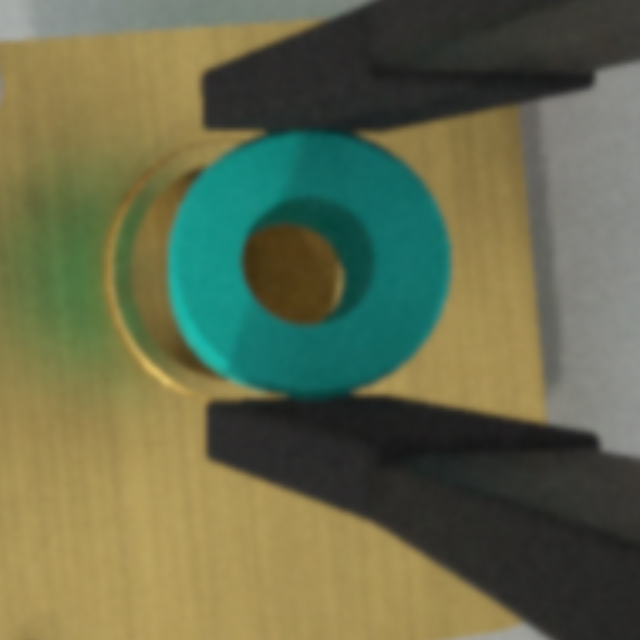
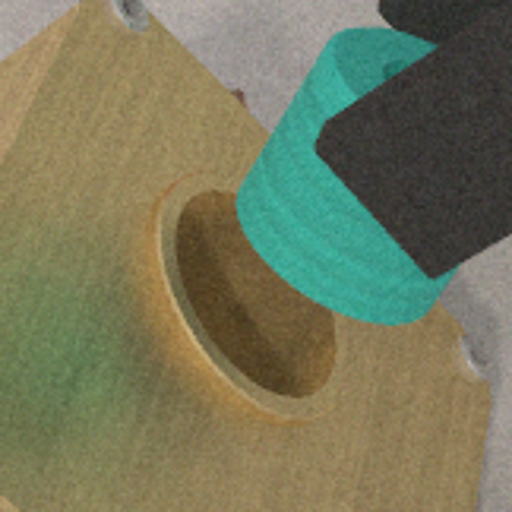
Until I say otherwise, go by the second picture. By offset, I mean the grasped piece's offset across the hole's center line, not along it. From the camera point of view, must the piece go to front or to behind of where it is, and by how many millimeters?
To behind, 0.9 mm

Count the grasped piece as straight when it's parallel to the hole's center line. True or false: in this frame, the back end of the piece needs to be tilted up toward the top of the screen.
False

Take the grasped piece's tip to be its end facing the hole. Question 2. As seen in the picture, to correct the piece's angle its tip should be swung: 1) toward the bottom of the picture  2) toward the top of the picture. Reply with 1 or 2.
2

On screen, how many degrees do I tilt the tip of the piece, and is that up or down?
22°, up

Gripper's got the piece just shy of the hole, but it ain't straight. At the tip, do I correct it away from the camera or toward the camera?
Toward

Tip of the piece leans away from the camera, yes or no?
Yes

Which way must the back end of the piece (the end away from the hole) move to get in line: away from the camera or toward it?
Away from the camera
